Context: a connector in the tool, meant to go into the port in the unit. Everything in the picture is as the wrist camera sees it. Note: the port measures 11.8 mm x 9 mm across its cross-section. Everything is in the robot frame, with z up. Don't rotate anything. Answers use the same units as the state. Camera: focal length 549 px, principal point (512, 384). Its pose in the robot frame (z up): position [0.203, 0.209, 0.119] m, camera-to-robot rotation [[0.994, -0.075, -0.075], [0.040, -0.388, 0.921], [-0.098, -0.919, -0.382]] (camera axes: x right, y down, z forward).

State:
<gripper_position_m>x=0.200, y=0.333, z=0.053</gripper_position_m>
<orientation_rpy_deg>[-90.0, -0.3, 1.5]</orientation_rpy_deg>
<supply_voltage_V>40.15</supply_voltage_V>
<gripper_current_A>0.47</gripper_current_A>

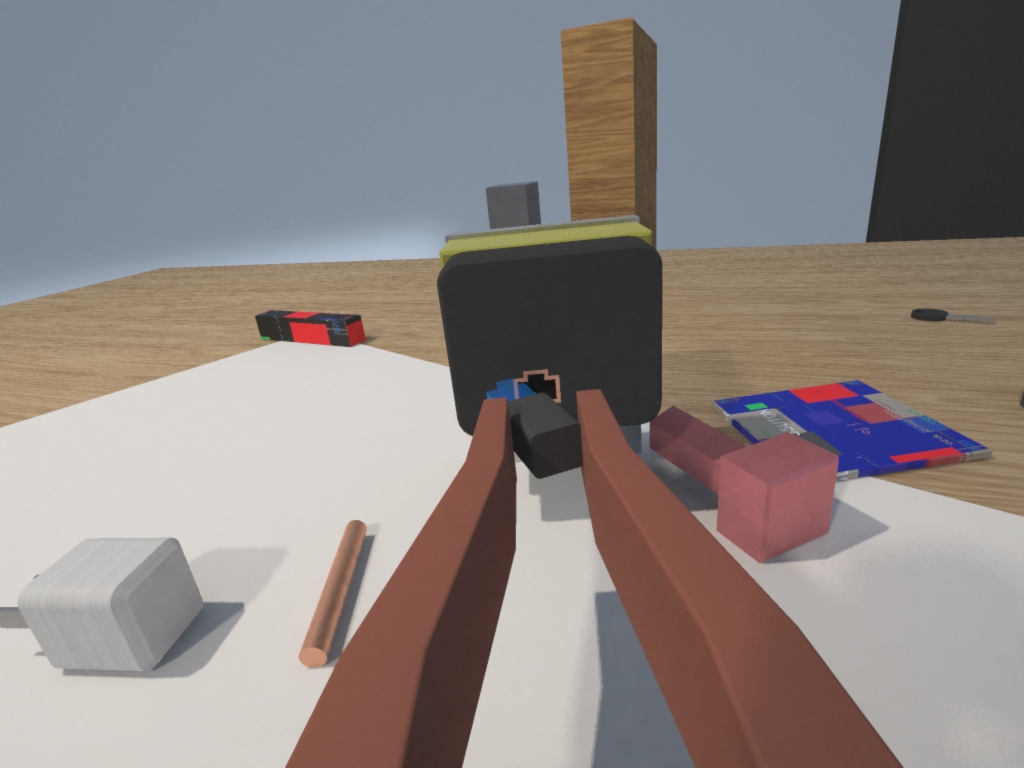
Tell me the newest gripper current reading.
0.47 A

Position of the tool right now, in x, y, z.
x=0.200, y=0.333, z=0.053

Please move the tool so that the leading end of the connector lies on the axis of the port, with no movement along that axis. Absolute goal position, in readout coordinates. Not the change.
x=0.209, y=0.333, z=0.050
